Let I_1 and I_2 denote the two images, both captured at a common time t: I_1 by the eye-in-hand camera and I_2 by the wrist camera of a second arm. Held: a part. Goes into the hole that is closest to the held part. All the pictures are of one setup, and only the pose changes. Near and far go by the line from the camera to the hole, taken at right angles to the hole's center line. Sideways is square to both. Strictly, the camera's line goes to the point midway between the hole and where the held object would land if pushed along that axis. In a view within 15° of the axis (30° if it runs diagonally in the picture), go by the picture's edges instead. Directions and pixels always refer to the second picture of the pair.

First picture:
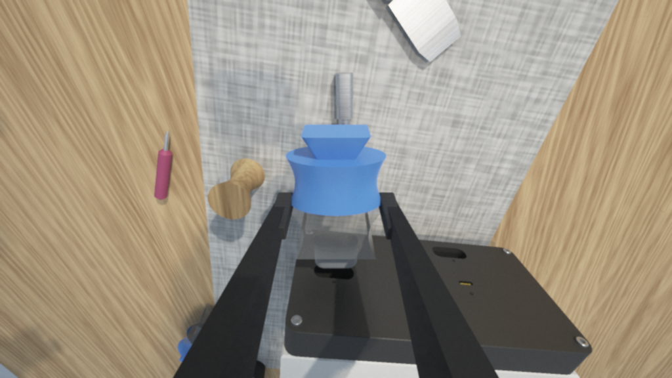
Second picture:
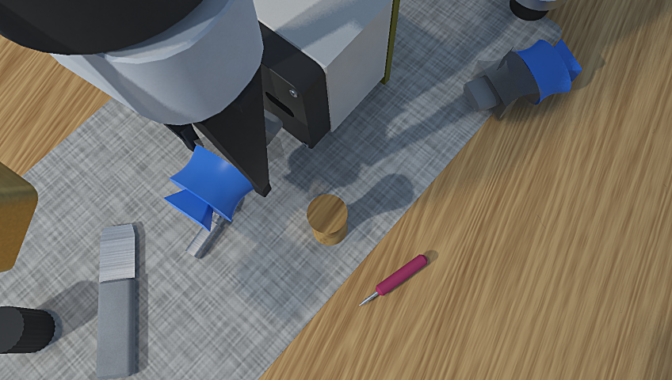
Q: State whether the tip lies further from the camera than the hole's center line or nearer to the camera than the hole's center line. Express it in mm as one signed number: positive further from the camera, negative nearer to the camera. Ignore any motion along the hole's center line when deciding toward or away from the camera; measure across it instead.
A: -2.2
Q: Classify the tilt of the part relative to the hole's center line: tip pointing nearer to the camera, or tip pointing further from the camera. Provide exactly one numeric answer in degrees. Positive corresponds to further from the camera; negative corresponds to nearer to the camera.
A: 5
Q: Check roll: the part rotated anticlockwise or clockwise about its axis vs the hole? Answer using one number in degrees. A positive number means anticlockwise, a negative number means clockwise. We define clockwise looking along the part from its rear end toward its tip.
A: 0
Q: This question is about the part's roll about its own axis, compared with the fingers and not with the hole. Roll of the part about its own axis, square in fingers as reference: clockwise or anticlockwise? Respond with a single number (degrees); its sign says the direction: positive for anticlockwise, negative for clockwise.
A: 0
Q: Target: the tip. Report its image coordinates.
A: (267, 114)

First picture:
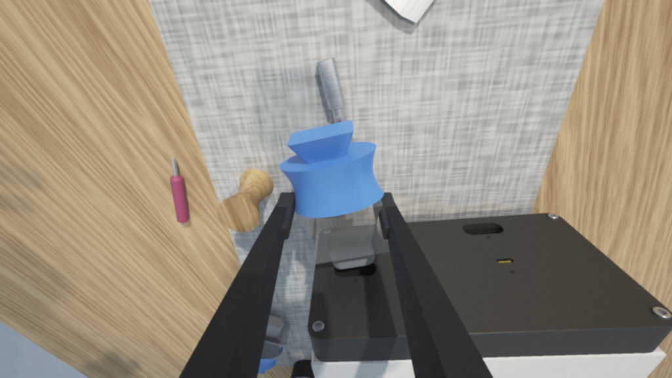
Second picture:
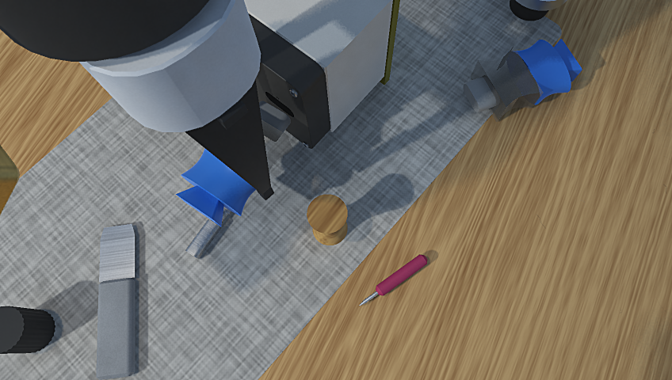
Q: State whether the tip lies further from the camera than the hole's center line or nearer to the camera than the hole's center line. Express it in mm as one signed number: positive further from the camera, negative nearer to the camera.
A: 2.0
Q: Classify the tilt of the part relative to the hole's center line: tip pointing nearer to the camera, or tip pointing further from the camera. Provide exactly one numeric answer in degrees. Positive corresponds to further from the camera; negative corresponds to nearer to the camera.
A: 3
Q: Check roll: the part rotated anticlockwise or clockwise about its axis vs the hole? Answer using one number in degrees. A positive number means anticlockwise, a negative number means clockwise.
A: 2
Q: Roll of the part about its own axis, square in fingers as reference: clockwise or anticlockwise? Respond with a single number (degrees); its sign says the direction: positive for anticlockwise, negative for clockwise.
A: 0
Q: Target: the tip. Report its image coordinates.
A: (276, 111)
